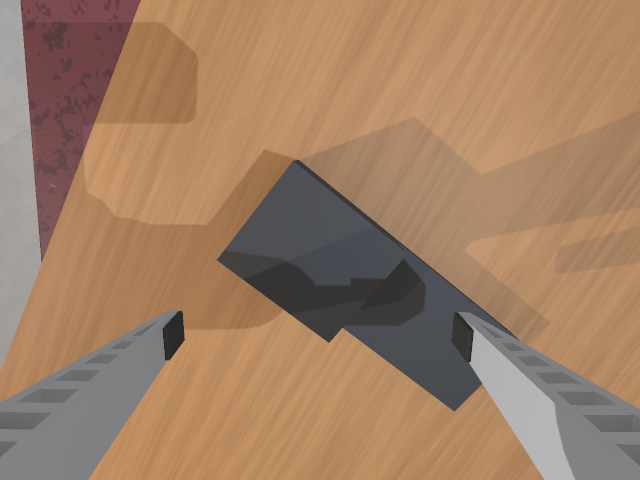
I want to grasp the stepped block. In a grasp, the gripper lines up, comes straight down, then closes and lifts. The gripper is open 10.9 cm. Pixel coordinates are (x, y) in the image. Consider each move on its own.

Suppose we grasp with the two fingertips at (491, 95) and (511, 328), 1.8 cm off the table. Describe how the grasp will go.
The fingers miss it, and close on air.

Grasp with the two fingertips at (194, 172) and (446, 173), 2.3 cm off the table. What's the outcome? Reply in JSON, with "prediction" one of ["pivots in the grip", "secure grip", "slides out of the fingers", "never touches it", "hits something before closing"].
{"prediction": "slides out of the fingers"}

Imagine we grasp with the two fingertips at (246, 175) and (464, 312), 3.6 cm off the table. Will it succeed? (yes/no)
yes

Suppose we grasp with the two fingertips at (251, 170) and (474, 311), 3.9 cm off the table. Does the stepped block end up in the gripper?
Yes.

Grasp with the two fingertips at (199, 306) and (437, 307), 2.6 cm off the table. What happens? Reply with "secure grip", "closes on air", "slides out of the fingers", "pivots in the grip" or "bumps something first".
slides out of the fingers

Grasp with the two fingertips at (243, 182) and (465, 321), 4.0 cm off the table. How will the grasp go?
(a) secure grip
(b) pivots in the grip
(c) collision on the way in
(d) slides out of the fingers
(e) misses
a

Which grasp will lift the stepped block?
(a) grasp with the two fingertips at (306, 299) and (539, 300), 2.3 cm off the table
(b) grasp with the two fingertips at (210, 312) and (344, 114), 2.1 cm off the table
(b)

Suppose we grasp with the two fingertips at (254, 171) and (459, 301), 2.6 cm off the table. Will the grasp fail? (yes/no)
no

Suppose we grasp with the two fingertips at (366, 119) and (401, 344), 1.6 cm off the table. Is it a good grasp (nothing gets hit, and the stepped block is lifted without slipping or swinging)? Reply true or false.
false

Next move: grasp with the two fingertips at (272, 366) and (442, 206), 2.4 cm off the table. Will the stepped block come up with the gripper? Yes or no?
Yes
